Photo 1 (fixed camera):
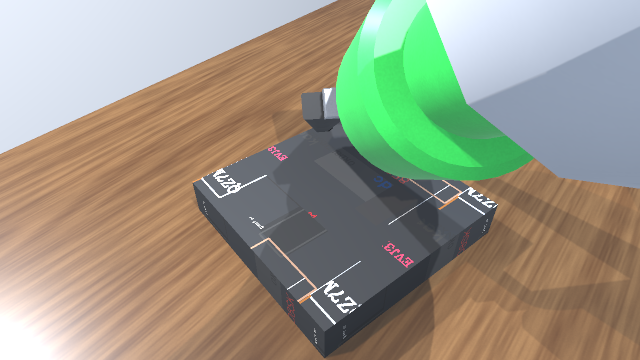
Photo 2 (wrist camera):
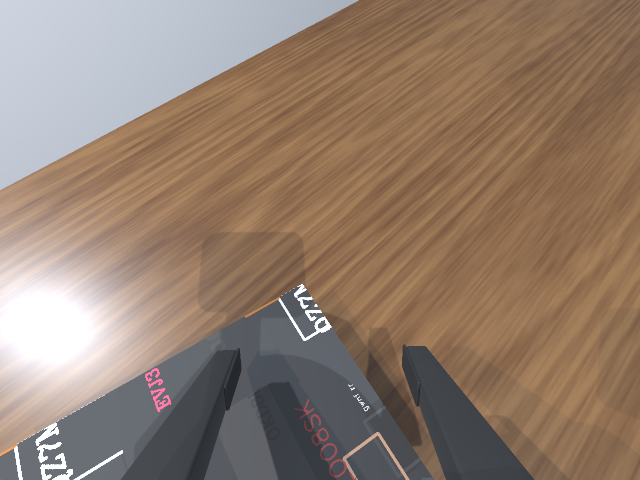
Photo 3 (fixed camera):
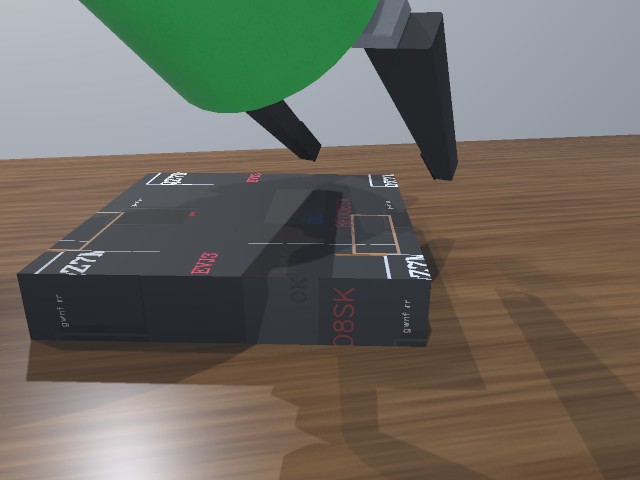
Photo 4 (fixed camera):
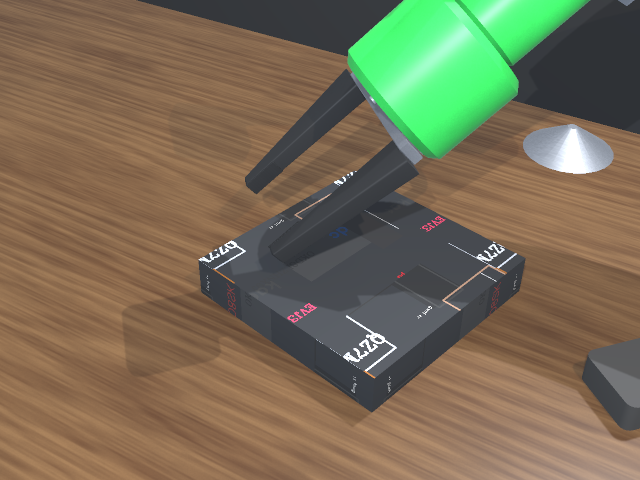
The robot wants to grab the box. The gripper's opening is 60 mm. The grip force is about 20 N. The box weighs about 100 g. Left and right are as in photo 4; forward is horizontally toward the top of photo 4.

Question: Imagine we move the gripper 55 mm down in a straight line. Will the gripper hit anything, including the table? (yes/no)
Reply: yes
